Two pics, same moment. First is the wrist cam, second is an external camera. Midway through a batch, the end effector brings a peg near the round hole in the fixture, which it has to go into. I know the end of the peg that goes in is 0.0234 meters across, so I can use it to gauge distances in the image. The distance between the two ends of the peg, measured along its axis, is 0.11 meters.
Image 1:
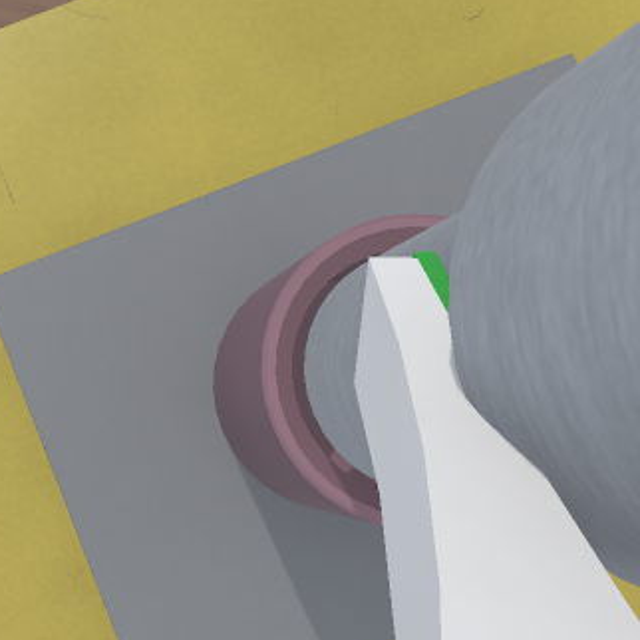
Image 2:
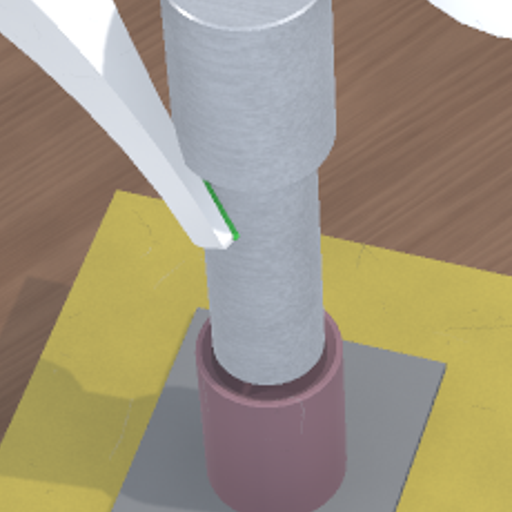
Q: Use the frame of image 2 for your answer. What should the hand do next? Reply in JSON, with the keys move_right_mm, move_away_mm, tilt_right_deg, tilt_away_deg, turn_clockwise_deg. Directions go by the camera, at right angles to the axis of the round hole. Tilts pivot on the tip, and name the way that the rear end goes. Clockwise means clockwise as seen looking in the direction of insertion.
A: {"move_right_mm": 0.0, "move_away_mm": -0.1, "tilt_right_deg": 0, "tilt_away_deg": 0, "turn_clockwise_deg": 0}
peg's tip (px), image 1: [426, 369]
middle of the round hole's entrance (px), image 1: [421, 370]
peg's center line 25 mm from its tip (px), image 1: [507, 355]
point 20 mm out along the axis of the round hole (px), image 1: [481, 359]
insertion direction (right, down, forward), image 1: [0.02, 0.14, 0.99]
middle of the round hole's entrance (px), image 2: [268, 347]
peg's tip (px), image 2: [268, 340]
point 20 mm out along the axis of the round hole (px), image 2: [265, 287]
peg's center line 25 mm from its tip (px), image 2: [263, 264]
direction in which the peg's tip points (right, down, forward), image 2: [0.01, 0.60, 0.80]
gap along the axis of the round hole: 2.2 mm
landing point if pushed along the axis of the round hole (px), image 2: [269, 347]
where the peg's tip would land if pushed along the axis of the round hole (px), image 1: [420, 370]

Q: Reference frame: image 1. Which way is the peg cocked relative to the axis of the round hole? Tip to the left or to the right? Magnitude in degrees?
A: 0.0°
